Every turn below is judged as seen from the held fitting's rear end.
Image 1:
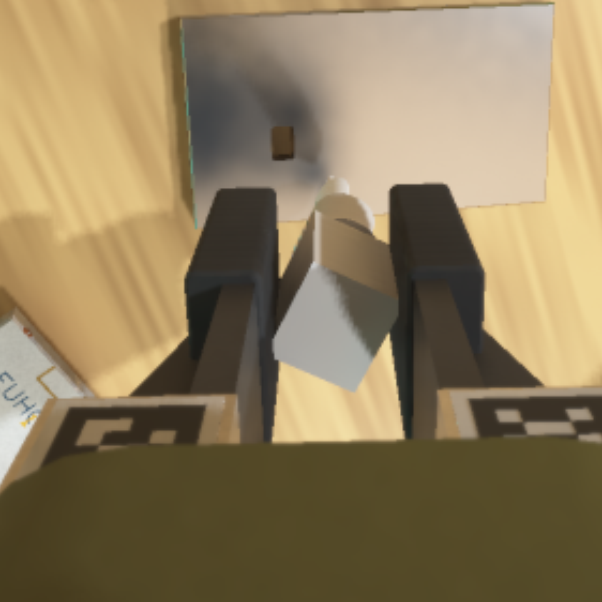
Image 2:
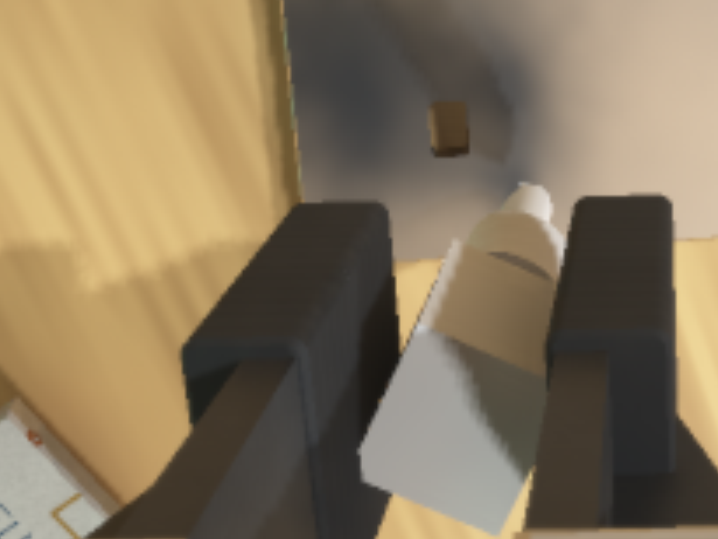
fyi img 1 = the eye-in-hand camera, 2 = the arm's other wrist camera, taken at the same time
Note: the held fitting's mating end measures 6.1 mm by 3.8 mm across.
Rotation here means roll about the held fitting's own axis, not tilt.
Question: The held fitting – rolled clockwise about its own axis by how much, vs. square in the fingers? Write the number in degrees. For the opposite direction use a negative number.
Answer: +27.3
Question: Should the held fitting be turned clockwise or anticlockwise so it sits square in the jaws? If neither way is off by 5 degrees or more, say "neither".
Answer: anticlockwise
